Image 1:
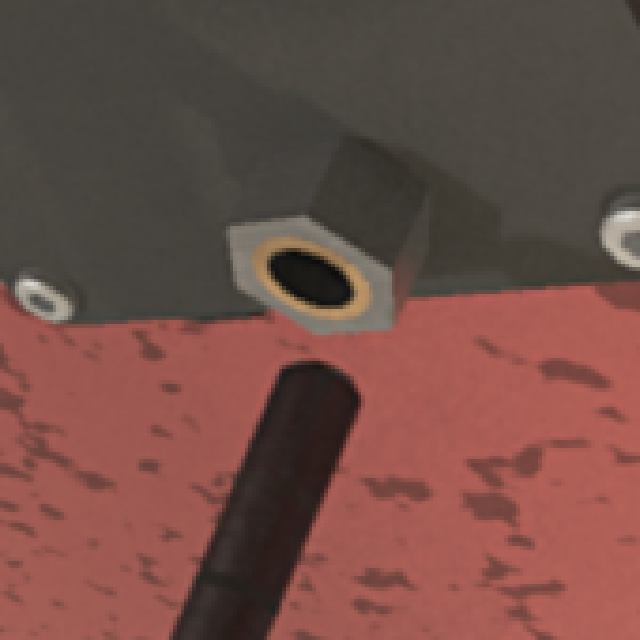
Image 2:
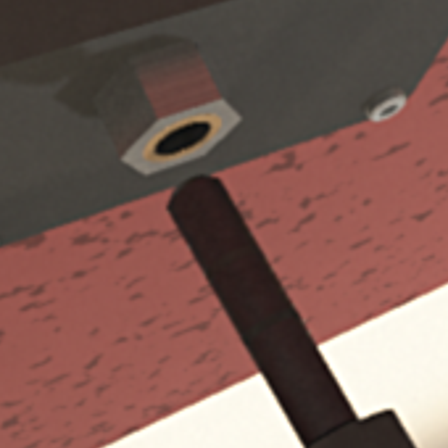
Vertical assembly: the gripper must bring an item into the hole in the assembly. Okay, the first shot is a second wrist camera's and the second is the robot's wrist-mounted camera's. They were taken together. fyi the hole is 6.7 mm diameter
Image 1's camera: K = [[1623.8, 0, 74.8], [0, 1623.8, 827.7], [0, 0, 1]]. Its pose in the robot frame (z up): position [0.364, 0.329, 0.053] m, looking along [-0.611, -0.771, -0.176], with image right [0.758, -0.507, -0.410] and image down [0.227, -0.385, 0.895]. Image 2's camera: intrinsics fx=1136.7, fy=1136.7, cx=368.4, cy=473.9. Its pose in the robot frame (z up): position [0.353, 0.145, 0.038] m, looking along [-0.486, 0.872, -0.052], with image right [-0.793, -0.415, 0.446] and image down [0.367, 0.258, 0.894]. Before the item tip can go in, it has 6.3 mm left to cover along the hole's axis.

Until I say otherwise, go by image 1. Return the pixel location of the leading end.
(325, 376)
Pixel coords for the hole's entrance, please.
(311, 279)
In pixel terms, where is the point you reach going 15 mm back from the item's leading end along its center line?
(246, 571)
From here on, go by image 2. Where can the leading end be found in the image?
(190, 188)
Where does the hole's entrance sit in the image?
(182, 138)
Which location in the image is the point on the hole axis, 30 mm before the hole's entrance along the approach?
(310, 395)
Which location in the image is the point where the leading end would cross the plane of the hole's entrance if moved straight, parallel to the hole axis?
(163, 133)
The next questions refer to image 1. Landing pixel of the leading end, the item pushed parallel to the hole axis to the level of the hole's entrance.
(359, 300)
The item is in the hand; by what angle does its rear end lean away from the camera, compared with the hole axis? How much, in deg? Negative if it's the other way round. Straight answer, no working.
5
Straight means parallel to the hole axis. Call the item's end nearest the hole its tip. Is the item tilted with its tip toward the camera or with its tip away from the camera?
It's tilted 5° with its tip toward the camera.
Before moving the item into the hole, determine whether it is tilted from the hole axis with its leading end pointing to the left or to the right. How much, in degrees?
2 degrees left
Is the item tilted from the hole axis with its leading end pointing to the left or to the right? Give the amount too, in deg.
2 degrees left
